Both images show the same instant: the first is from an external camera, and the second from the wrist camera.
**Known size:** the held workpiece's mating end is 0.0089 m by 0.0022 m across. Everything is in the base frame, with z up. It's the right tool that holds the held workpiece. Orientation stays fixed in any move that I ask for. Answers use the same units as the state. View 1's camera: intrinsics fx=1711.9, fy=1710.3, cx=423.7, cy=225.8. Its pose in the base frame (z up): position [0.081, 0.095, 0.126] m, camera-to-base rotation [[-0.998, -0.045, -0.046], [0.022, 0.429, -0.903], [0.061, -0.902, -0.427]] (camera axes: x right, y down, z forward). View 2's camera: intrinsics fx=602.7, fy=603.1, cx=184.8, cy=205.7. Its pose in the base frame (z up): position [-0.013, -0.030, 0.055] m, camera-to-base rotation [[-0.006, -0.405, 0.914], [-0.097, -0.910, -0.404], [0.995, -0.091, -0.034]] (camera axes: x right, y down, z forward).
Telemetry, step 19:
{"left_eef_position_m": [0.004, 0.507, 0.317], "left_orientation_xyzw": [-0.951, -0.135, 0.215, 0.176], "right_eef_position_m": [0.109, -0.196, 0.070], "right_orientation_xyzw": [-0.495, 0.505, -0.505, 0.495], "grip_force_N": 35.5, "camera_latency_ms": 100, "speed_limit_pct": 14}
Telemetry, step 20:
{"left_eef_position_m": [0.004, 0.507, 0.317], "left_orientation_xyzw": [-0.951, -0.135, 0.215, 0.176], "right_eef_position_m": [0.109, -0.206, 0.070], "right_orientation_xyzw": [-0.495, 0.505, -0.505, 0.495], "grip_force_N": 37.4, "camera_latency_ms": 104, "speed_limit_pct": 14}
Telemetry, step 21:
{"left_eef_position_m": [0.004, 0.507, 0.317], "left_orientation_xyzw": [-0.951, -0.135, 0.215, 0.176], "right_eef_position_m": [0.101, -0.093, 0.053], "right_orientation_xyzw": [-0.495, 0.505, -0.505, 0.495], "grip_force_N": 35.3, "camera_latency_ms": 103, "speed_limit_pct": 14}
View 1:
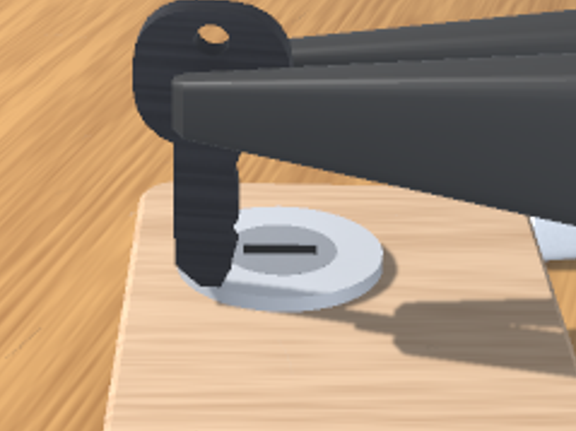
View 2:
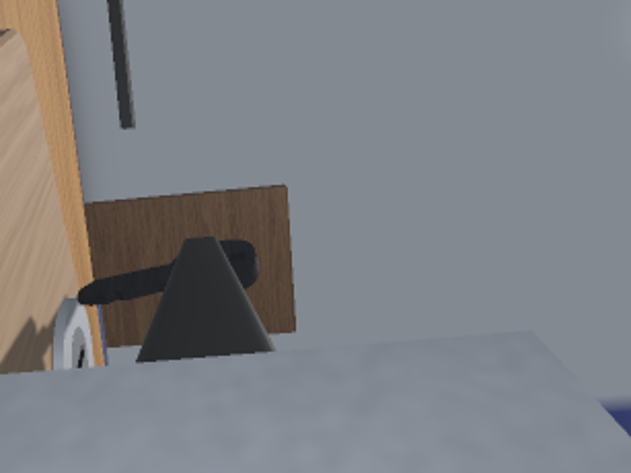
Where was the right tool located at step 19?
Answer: [0.109, -0.196, 0.070]
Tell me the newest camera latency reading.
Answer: 103 ms
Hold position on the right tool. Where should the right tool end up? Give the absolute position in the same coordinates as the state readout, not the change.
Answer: [0.101, -0.093, 0.053]
